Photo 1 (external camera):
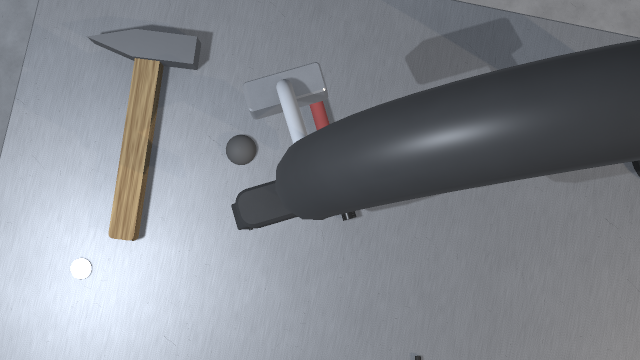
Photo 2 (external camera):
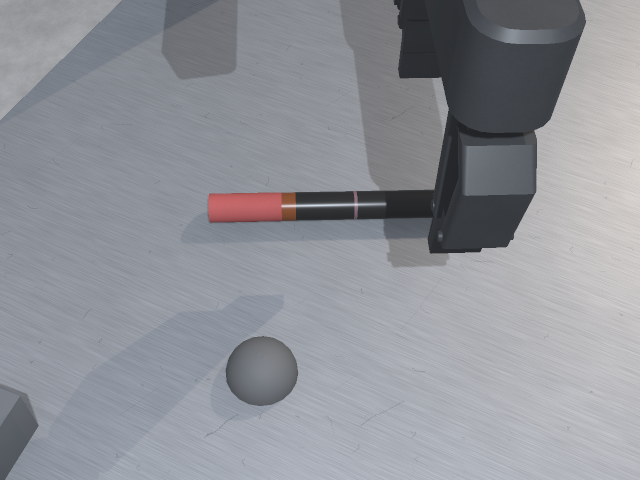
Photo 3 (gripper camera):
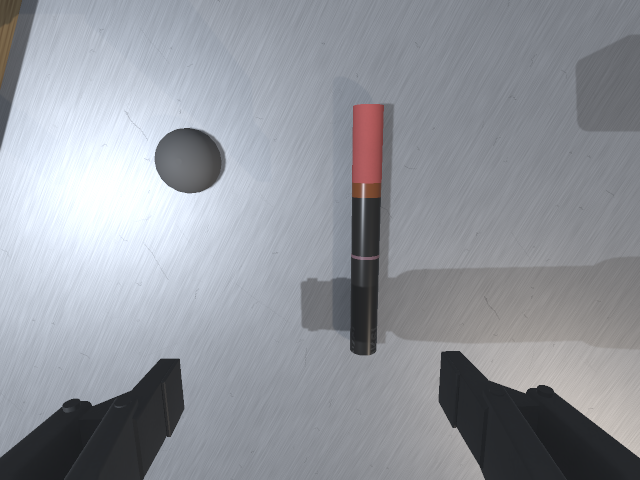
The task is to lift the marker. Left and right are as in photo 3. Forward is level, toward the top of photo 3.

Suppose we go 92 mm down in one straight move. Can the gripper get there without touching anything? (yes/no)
no
